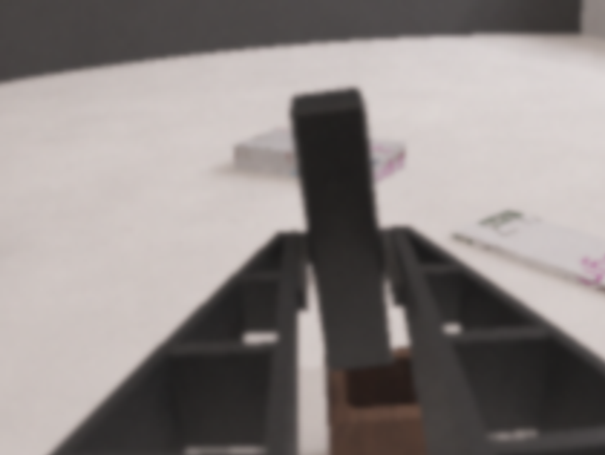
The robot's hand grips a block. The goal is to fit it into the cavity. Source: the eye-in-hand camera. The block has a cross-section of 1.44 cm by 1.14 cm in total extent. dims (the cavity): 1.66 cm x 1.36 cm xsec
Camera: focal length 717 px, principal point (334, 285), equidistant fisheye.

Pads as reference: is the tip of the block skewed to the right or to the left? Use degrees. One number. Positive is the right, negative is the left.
+5
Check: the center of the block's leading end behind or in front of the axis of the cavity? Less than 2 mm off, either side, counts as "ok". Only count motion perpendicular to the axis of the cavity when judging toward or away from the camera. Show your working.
Tip at (357, 347), cavity at (382, 380)
Gap along the axis ≈ 6.9 mm
Pushed straight in, it lands at (358, 380)
Its miss has a component of 0.1 px away from the viewer
Scale that way ≈ 3.06 px/mm
Offset = 0.1 / 3.06 = 0.0 mm
Final answer: ok
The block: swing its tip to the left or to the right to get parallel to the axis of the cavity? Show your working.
Tip at (357, 347)
30 mm back along its center line: (337, 184)
If it were straight, that would be at (354, 182)
The difference has a component of 16.9 px to the left
At about 6.38 px/mm, that's 16.9 / 6.38 = 2.6 mm
Its top leans asin(2.6 / 30) = 5° that way, so its tip points to the right
Final answer: left
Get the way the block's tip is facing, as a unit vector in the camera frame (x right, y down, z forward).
[0.12, 0.89, 0.44]
